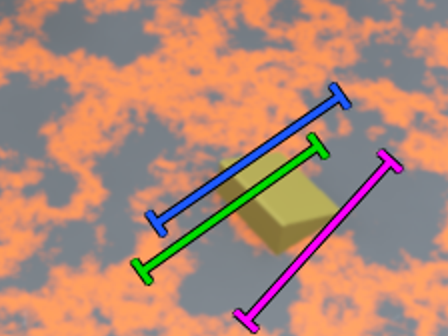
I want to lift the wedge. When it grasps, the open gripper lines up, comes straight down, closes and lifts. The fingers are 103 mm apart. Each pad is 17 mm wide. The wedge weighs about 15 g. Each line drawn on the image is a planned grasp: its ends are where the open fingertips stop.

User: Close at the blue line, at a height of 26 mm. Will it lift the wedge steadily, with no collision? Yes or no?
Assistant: No
